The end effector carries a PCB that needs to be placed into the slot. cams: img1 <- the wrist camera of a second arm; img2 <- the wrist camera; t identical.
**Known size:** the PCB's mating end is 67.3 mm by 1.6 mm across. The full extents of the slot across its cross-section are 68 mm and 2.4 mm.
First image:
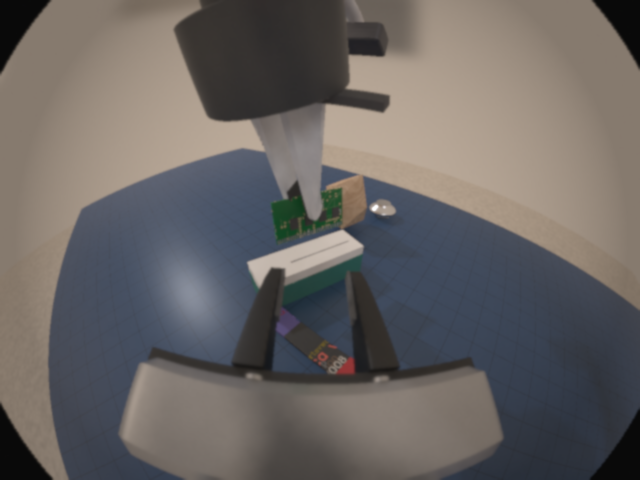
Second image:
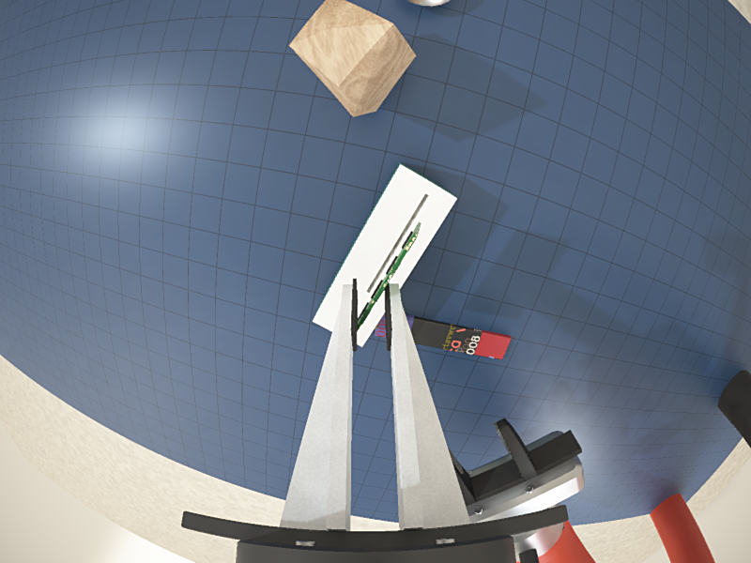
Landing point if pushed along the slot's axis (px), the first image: (311, 255)
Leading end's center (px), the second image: (385, 277)
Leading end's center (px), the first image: (311, 234)
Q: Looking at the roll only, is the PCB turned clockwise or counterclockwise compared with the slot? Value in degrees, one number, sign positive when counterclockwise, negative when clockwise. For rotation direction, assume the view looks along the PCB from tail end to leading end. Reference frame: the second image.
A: 0
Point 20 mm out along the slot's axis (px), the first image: (322, 233)
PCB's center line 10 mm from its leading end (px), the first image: (310, 223)
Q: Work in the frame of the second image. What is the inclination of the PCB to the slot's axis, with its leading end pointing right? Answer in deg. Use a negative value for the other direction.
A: 6
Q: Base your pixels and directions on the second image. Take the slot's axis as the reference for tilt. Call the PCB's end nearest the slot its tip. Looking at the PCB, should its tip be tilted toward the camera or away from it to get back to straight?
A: toward
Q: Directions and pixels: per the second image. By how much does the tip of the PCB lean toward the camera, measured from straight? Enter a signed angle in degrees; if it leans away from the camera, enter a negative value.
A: -4°
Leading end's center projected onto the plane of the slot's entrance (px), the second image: (387, 263)
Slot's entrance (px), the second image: (396, 245)
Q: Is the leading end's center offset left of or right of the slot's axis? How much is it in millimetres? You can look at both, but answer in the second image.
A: Left, 4 mm
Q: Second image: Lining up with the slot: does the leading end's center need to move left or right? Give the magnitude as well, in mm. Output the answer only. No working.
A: Right, 4 mm
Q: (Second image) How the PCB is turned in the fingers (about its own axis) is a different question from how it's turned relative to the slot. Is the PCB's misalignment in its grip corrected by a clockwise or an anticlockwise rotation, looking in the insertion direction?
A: Anticlockwise
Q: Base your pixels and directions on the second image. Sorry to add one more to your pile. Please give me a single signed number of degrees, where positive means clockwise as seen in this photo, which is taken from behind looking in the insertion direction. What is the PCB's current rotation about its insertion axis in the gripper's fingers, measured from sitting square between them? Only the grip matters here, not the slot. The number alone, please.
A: 30
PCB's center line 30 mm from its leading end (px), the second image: (376, 296)
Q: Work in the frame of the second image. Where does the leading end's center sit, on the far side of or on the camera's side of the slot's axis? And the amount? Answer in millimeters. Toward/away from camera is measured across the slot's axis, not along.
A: Far side, 11 mm
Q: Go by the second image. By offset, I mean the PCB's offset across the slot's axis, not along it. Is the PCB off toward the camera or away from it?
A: away
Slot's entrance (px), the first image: (321, 250)
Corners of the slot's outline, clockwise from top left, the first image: (290, 261), (348, 240), (349, 241), (291, 262)
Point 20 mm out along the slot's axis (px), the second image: (396, 255)
